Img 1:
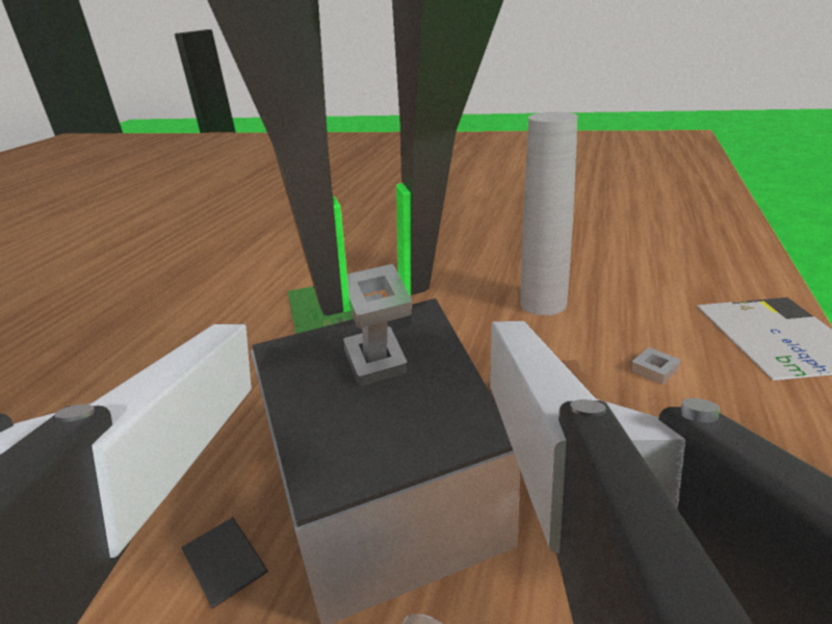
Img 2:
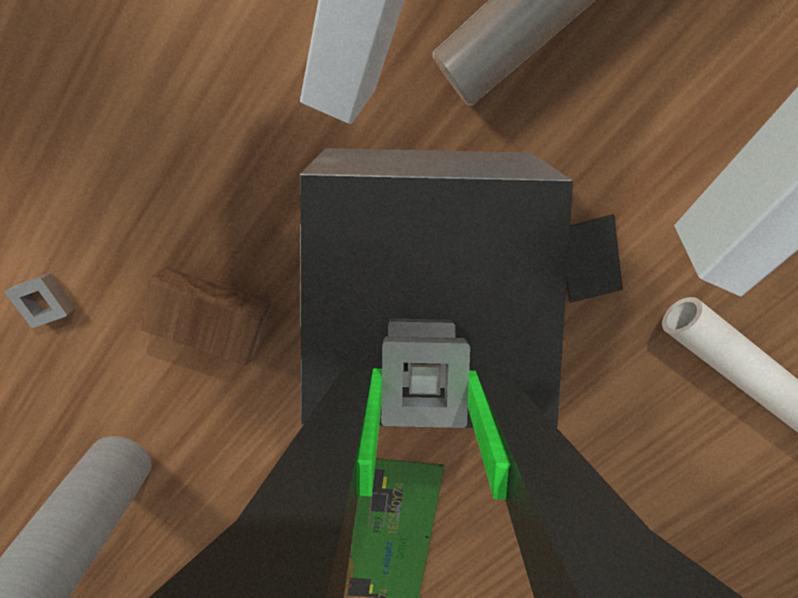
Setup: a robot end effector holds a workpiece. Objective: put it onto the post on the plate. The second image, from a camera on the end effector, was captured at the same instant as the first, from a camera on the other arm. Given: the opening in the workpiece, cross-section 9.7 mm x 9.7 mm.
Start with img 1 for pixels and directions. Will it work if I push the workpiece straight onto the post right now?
Yes. It's lined up and straight, so push it straight on.
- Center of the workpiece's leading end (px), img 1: (375, 302)
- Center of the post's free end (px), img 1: (374, 301)
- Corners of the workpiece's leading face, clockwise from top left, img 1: (340, 290), (392, 278), (412, 315), (357, 329)
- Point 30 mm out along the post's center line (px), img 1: (373, 230)
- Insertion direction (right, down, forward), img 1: [-0.05, 0.68, 0.73]
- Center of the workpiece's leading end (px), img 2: (423, 377)
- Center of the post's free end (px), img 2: (425, 380)
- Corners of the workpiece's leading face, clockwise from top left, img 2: (383, 335), (466, 337), (463, 417), (382, 415)
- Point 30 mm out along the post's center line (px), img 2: (433, 428)
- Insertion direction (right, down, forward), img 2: [0.00, -0.12, 0.99]
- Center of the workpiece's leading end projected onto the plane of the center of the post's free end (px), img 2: (423, 376)
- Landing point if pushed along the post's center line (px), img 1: (375, 303)
